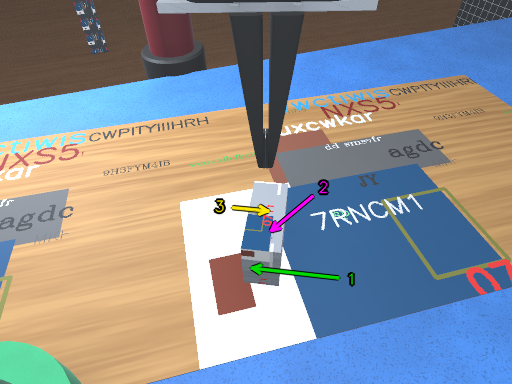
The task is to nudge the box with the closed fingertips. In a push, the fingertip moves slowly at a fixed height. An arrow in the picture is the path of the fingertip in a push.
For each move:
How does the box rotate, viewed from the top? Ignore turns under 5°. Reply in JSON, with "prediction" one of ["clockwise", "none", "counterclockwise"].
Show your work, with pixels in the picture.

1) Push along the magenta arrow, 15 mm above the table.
Center of mass: [266, 231]
Path: [312, 196] to [271, 230]
Looking along the push, its line passes 1 mm right of the center of mass.
The fingertip meets that side 53° from head-on, so it slides along it, and the force ends up right of the center of mass.
That turns it counterclockwise.
Answer: {"prediction": "counterclockwise"}
